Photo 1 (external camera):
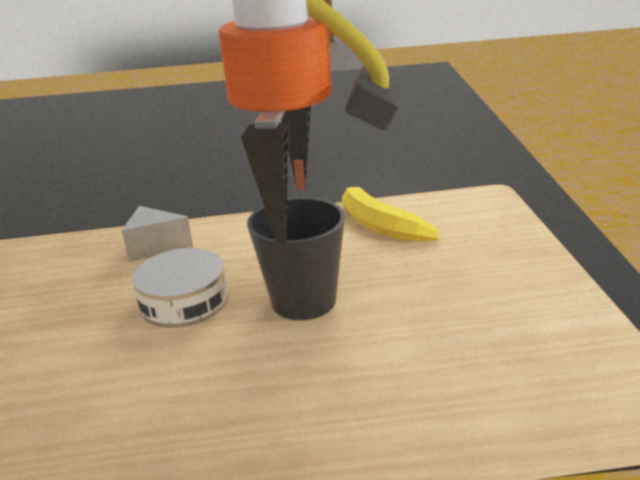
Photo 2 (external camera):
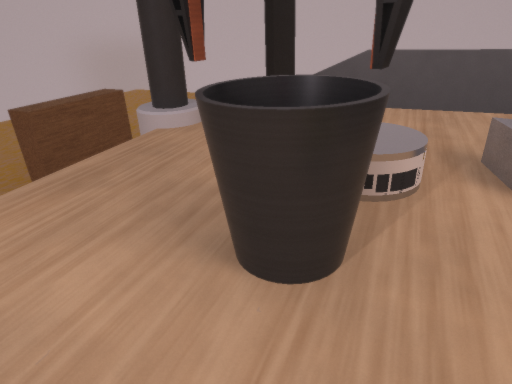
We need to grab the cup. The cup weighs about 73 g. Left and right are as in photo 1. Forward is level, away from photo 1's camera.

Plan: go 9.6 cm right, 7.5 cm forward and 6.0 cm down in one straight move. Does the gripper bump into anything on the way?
Yes.
